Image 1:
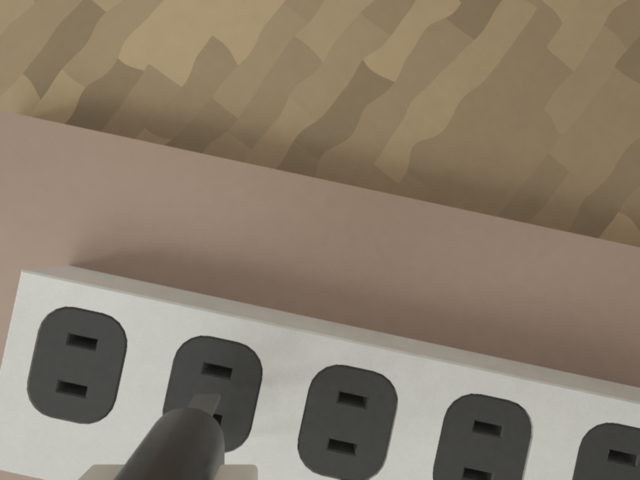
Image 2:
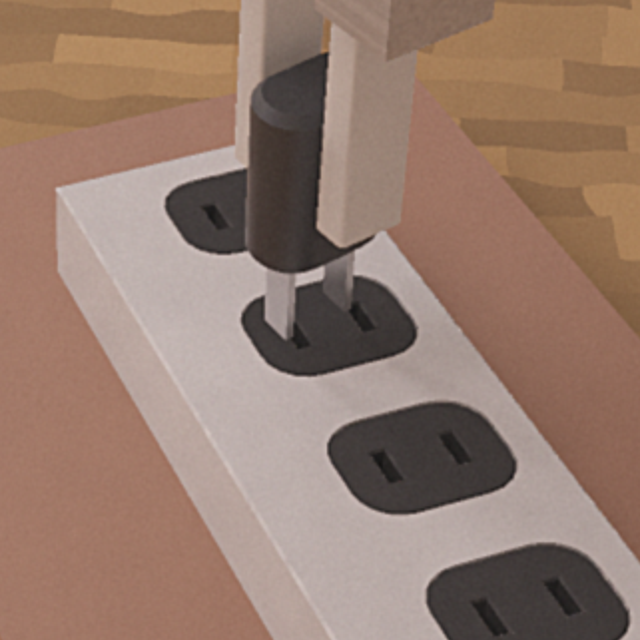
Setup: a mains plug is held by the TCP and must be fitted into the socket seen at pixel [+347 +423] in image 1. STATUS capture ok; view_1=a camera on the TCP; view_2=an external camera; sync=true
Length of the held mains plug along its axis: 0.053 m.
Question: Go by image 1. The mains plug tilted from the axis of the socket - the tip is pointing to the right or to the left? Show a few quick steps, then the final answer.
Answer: Tip at (208, 421)
20 mm back along its center line: (186, 465)
If it were straight, that would be at (182, 461)
The difference has a component of 5.1 px to the right
At about 4.86 px/mm, that's 5.1 / 4.86 = 1.0 mm
Its back end leans asin(1.0 / 20) = 3° that way, so its tip points to the left
So: left

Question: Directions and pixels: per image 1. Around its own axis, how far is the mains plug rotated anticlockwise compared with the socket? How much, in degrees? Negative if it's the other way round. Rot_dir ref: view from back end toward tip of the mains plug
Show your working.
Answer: Across its tip, its midline runs from (195, 421) to (220, 420)
Matched to the socket, that would run from (195, 418) to (220, 423)
So it's rolled about 12° anticlockwise
So: 12

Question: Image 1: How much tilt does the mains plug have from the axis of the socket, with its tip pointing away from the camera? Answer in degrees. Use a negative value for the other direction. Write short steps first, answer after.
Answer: Tip at (208, 421)
20 mm back along its center line: (186, 465)
If it were straight, that would be at (182, 461)
The difference has a component of 3.5 px further from the camera
At about 4.86 px/mm, that's 3.5 / 4.86 = 0.7 mm
Its back end leans asin(0.7 / 20) = 2° that way, so its tip points nearer to the camera
So: -2
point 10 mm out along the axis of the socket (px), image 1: (350, 440)
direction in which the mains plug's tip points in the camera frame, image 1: [-0.04, -0.05, 1.00]
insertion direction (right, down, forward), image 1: [0.00, 0.00, 1.00]
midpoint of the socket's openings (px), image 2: (421, 456)
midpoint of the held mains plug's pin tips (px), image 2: (307, 315)
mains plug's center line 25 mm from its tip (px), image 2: (313, 210)
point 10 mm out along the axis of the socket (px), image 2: (426, 413)
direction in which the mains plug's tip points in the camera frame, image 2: [0.07, 0.72, 0.69]
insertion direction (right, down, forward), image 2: [0.05, 0.76, 0.65]
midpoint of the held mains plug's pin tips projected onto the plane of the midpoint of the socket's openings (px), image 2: (306, 335)
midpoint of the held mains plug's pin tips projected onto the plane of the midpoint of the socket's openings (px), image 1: (212, 413)
